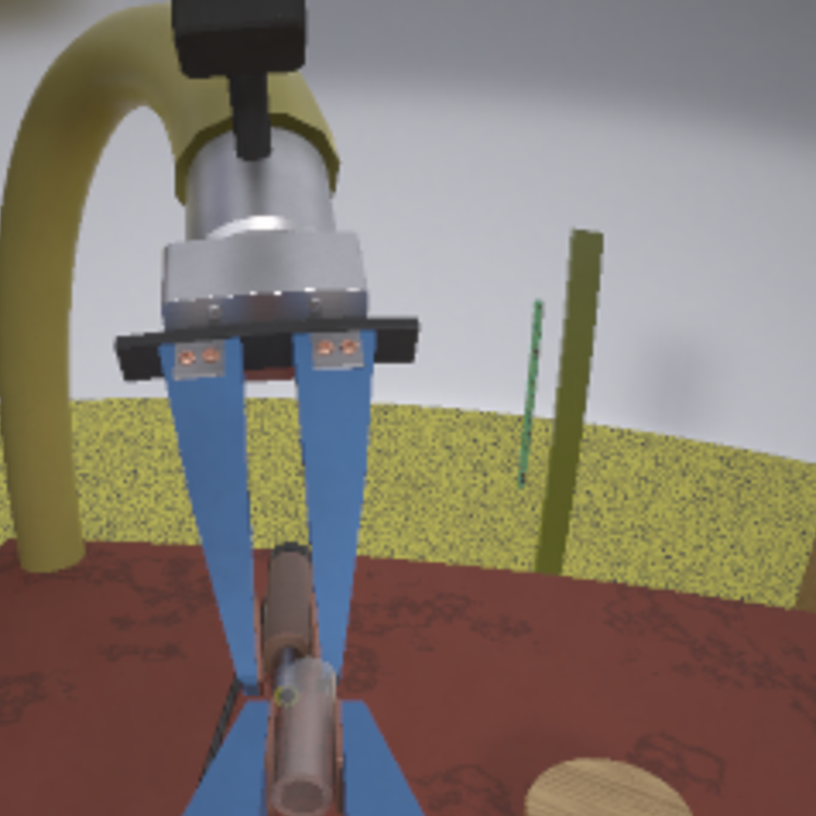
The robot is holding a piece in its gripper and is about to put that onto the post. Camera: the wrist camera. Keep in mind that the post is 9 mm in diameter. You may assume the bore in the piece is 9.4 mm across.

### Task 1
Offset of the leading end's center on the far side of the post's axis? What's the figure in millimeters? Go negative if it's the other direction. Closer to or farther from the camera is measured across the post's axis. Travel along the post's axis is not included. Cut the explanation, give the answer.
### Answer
-9.9
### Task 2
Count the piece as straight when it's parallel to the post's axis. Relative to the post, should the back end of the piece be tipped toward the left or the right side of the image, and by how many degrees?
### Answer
Toward the right side, 3.1 degrees
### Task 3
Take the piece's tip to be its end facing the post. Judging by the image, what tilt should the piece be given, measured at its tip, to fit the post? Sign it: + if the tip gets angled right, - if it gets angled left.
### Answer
-3.1°
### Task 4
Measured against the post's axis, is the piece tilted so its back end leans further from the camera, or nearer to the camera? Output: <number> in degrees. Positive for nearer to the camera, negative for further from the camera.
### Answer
-5.1
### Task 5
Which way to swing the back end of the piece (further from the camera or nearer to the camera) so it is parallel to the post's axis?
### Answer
Nearer
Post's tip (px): [286, 696]
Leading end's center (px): [310, 678]
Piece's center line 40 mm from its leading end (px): [303, 780]
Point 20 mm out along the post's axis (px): [286, 735]
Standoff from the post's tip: 8.1 mm
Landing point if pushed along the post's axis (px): [309, 663]
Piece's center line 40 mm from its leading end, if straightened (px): [313, 767]
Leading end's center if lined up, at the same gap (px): [286, 711]
